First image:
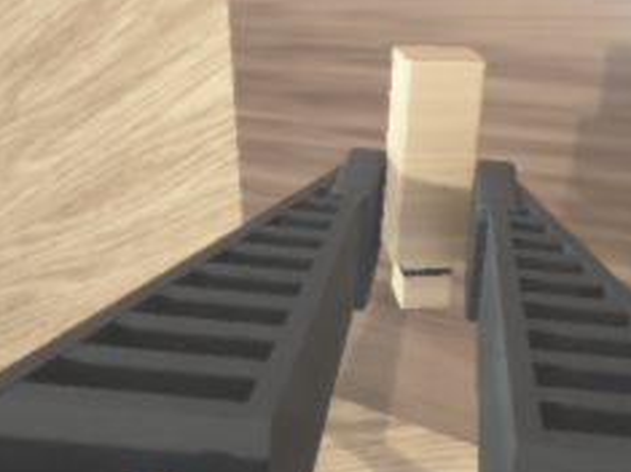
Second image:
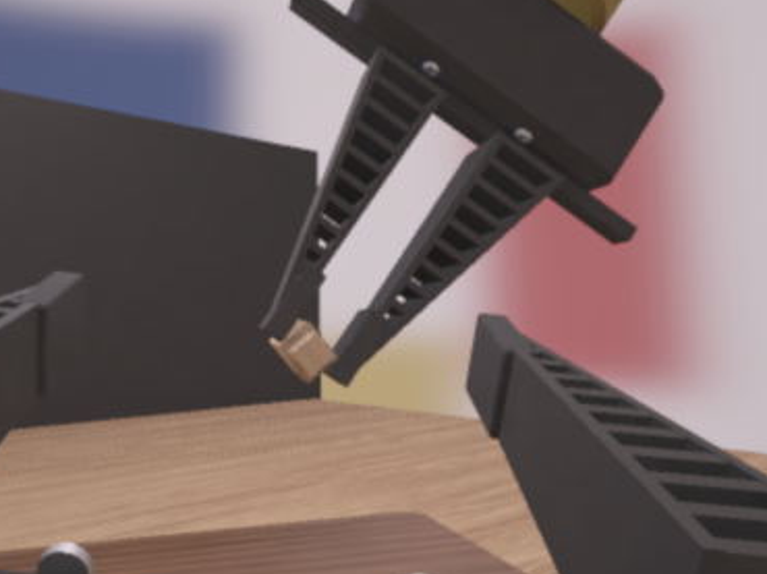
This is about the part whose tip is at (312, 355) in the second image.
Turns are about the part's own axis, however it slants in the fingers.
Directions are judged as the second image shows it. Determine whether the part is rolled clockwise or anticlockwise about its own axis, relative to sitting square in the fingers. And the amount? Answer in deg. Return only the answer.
15° clockwise
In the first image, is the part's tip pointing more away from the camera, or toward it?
away
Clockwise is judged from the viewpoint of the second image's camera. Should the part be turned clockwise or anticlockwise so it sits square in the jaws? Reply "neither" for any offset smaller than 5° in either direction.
anticlockwise
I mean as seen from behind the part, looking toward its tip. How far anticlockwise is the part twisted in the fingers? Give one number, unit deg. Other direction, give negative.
15
